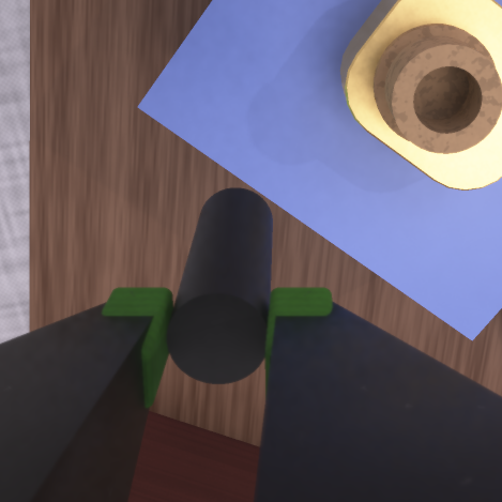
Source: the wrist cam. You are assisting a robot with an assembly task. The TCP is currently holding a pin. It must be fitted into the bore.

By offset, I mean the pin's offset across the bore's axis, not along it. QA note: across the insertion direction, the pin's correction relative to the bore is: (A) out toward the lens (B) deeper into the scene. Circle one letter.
A

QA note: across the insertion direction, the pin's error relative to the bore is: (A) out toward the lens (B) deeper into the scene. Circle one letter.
B

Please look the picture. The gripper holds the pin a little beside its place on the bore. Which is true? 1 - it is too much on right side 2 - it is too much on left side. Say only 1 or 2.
2

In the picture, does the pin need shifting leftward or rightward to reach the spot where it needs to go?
It needs shifting rightward.

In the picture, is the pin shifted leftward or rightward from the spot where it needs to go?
It's shifted leftward.
